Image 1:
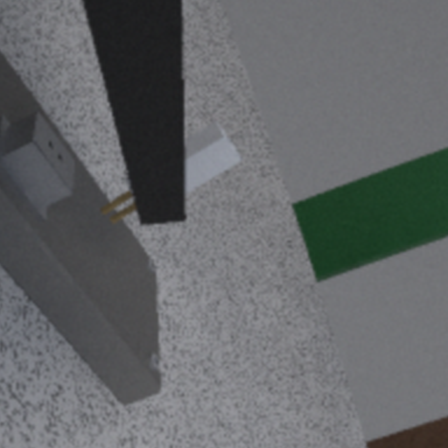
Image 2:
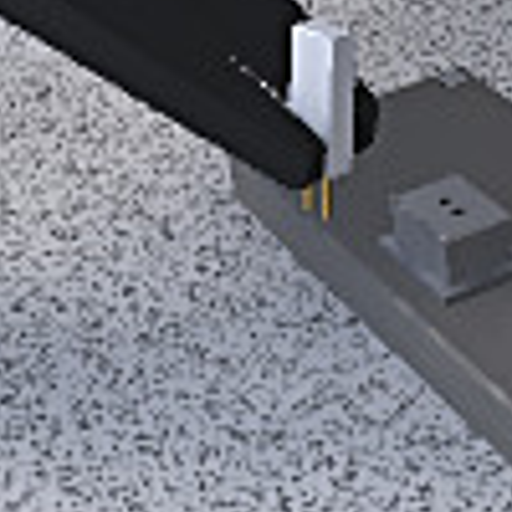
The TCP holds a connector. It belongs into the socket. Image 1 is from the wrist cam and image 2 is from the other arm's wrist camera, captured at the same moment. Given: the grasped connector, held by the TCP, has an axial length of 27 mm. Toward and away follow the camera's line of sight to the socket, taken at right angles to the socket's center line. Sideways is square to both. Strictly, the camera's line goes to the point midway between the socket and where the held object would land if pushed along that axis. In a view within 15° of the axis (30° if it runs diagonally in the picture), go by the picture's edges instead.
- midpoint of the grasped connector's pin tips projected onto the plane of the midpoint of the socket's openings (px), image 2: (324, 273)
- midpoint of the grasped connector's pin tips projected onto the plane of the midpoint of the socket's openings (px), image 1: (60, 236)

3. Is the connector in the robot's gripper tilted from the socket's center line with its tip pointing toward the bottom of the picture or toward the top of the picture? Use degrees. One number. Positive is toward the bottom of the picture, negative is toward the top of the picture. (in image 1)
8

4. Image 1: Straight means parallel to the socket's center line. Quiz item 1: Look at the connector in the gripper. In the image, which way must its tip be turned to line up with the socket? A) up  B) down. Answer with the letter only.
A
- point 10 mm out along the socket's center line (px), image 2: (447, 148)
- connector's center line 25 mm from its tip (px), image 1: (219, 146)

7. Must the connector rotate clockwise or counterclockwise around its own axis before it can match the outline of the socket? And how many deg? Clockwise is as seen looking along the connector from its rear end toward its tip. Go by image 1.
Unclear from this view: somewhere between 29 degrees clockwise and 10 degrees counterclockwise. I'd look again from closer, or from another side.
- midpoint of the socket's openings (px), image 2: (451, 205)

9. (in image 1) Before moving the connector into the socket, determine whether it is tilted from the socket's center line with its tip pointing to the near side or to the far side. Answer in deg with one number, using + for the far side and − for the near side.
-6
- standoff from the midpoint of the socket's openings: 10 mm
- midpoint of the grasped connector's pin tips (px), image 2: (318, 213)
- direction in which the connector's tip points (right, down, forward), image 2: [-0.03, 0.95, 0.30]
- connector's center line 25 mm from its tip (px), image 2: (323, 44)
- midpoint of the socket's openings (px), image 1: (56, 151)

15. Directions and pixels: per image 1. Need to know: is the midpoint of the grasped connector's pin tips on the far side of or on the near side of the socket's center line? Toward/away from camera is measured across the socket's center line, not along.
near side

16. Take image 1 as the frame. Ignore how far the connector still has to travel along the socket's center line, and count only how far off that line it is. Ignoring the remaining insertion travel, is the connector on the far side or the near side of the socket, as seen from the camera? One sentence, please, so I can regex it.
It is on the near side.
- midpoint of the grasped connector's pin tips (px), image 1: (106, 216)
